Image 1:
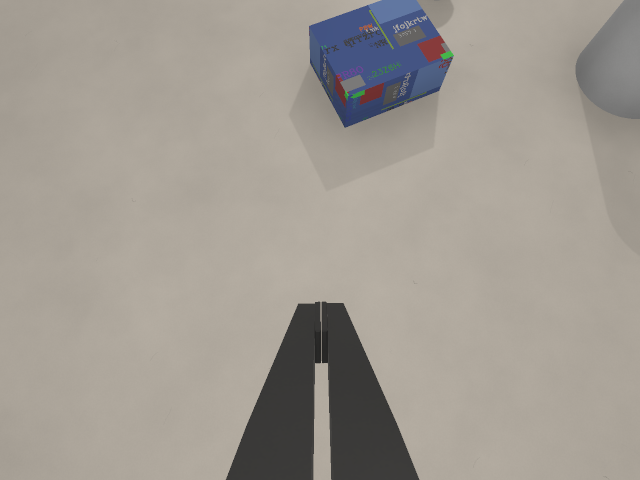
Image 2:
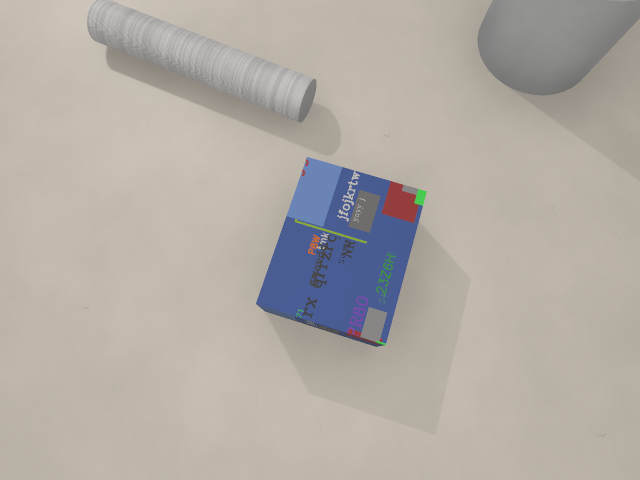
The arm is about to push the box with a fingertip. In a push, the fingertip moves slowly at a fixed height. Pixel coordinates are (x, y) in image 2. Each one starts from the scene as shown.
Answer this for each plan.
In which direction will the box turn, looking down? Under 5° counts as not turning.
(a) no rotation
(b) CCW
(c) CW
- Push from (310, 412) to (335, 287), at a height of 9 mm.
a
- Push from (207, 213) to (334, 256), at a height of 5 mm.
a
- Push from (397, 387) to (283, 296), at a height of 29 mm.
c
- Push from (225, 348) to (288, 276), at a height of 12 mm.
c
